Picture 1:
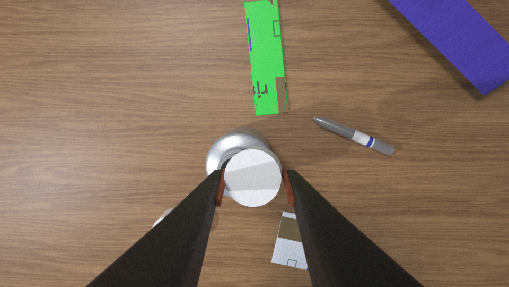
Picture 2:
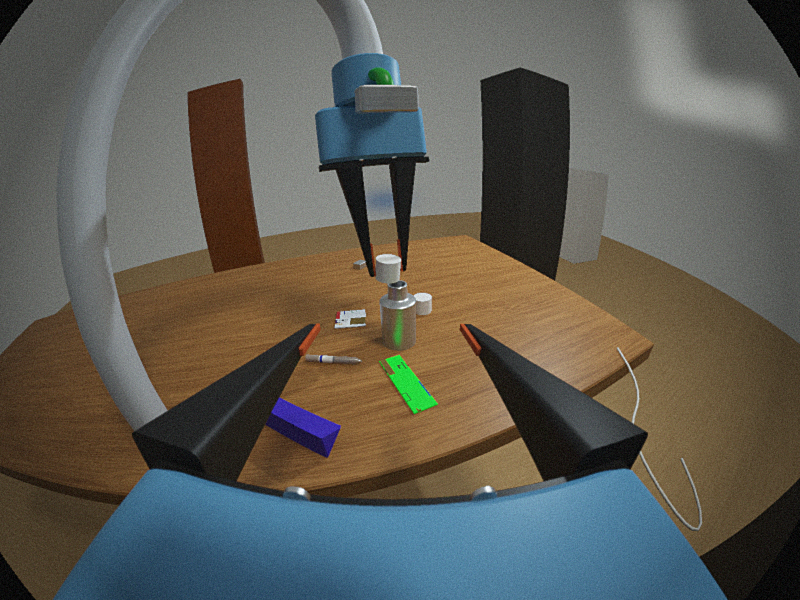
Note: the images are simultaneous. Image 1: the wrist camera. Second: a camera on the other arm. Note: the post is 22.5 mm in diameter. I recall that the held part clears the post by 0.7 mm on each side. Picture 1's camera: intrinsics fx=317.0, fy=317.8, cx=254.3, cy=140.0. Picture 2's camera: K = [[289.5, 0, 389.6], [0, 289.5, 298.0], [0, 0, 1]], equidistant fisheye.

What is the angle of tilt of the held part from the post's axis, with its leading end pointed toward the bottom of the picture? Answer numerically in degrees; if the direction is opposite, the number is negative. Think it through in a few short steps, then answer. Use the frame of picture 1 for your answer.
Leading end at (257, 171)
20 mm back along its center line: (253, 177)
If it were straight, that would be at (256, 180)
The difference has a component of 3.0 px toward the top of the picture
At about 2.1 px/mm, that's 3.0 / 2.1 = 1.4 mm
Its tail end leans asin(1.4 / 20) = 4° that way, so its leading end points toward the bottom of the picture
=> 4
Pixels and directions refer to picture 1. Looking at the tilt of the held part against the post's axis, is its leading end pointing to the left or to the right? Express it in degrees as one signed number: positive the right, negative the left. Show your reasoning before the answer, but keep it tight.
Leading end at (257, 171)
20 mm back along its center line: (253, 177)
If it were straight, that would be at (256, 180)
The difference has a component of 3.5 px to the left
At about 2.13 px/mm, that's 3.5 / 2.13 = 1.6 mm
Its tail end leans asin(1.6 / 20) = 5° that way, so its leading end points to the right
=> 5
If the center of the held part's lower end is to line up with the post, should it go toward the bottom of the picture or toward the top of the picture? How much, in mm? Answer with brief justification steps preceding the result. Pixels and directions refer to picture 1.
Leading end at (257, 171), post at (236, 172)
Gap along the axis ≈ 10.3 mm
Pushed straight on, it lands at (257, 167)
Its miss has a component of 5.1 px toward the top of the picture
Scale that way ≈ 1.75 px/mm
Offset = 5.1 / 1.75 = 2.9 mm
=> down, 2.9 mm
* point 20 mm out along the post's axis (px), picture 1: (233, 181)
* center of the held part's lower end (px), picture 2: (387, 278)
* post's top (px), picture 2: (397, 283)
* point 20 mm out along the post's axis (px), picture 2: (396, 267)
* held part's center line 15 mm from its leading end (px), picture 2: (388, 265)
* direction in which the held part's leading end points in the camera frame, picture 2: [-0.05, 0.87, 0.49]
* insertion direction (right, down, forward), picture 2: [0.05, 0.89, 0.46]
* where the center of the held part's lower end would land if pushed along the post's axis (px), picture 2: (387, 286)
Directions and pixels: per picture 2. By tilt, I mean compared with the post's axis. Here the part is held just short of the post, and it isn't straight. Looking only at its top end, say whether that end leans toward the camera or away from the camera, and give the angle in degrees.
Toward the camera, 3°
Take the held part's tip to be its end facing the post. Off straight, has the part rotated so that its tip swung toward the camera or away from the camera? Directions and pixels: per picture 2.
Away from the camera
